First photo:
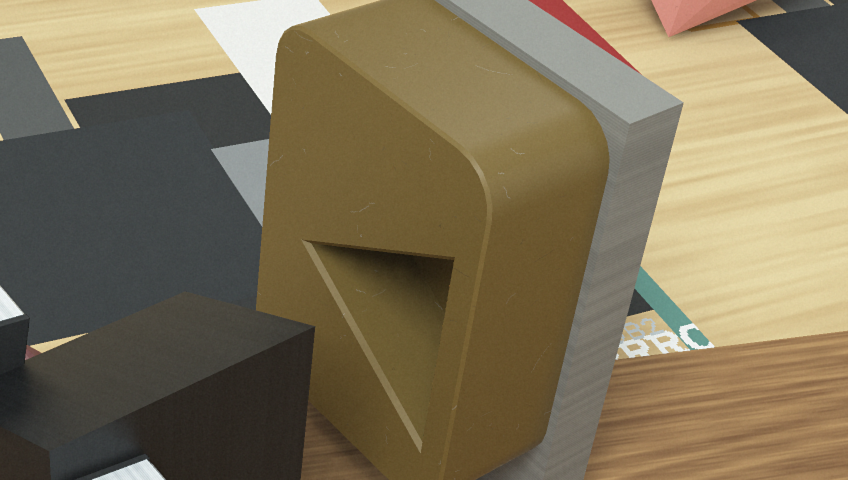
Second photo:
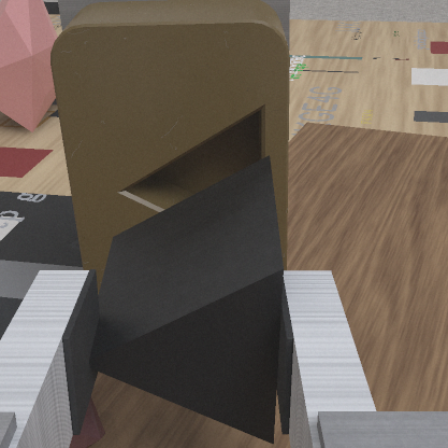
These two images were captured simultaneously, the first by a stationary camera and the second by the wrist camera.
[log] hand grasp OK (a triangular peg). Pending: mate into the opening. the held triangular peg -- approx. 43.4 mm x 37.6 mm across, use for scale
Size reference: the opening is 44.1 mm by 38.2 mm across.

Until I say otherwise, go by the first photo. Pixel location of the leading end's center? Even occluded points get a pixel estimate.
(264, 373)
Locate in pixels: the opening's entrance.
(389, 318)
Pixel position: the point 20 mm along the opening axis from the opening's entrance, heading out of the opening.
(302, 356)
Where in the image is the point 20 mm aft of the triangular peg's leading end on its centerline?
(166, 420)
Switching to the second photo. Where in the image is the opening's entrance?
(216, 189)
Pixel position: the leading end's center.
(215, 237)
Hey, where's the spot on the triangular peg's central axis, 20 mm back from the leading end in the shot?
(214, 282)
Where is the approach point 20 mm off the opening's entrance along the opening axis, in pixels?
(215, 222)
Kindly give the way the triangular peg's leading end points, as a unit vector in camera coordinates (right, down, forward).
[-0.02, -0.57, 0.82]
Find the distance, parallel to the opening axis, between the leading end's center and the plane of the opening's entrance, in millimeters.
28.3 mm
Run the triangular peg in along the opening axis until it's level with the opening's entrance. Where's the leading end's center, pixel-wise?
(216, 189)
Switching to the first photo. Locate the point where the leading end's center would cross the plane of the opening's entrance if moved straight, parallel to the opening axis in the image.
(389, 318)
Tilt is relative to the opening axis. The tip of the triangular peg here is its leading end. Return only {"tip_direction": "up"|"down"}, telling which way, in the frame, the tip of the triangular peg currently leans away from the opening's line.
{"tip_direction": "up"}
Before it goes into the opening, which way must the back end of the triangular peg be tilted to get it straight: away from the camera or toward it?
The back end must be tilted 2° toward the camera.
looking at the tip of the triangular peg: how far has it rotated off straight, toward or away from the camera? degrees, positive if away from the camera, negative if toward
-2°
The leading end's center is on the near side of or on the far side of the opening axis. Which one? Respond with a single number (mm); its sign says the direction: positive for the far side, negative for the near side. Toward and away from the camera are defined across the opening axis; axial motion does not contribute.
-0.1
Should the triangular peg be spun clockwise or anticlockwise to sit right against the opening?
anticlockwise
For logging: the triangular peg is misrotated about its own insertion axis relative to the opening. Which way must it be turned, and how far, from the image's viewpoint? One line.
counterclockwise 2 degrees
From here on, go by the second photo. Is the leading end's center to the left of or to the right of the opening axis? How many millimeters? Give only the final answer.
0.1 mm right
